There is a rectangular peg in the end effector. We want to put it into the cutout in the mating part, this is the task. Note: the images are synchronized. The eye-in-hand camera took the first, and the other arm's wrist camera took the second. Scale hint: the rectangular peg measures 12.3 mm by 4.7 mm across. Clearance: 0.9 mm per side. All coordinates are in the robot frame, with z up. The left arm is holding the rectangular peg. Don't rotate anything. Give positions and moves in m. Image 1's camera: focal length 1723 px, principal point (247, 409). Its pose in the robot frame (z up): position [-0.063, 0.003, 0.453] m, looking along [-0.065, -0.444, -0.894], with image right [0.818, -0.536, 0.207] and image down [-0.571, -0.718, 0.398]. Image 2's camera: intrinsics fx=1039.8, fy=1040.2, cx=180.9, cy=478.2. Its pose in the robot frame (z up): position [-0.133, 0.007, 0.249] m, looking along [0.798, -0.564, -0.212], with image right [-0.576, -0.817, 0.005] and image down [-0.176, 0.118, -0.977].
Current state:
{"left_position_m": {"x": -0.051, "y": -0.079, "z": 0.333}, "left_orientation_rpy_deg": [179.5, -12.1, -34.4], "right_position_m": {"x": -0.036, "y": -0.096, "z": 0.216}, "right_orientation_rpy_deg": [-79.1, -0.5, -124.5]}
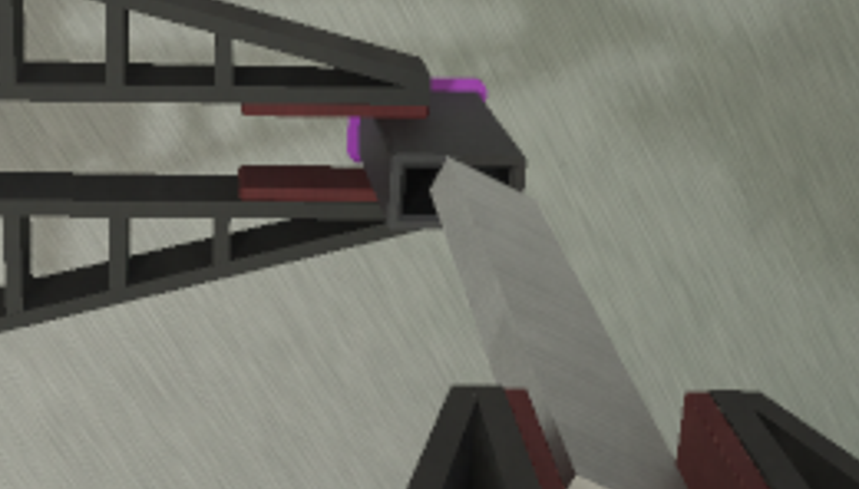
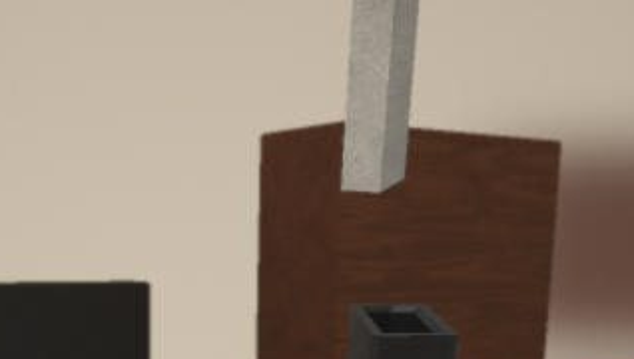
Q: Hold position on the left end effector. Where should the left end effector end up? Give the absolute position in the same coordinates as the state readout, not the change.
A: {"x": -0.051, "y": -0.079, "z": 0.333}
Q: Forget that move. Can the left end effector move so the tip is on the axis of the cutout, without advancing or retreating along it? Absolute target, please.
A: {"x": -0.054, "y": -0.083, "z": 0.333}
